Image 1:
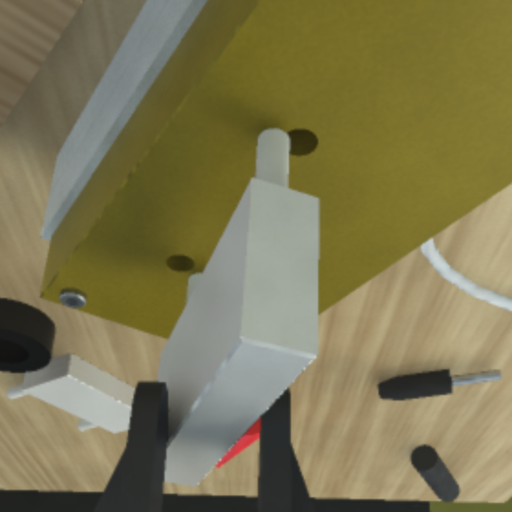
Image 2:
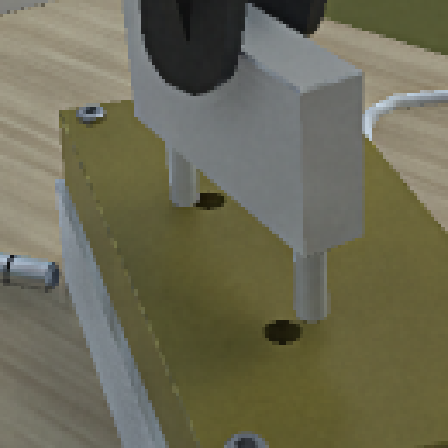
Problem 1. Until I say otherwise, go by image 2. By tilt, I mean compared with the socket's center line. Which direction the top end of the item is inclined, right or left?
It is inclined to the left.
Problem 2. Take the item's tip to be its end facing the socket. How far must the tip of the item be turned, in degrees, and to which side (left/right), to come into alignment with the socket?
2.8 degrees, left
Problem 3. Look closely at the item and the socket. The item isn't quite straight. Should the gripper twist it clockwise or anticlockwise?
clockwise
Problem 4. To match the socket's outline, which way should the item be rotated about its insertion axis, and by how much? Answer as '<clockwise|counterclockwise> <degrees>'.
clockwise 13.5
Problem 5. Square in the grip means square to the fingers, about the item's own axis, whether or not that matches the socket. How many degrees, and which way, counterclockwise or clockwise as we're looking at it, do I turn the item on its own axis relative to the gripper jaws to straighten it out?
18.3 degrees counterclockwise
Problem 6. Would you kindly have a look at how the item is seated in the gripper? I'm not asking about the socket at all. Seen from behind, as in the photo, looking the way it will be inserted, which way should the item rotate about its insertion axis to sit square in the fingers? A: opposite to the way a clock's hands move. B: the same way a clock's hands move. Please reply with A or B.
A
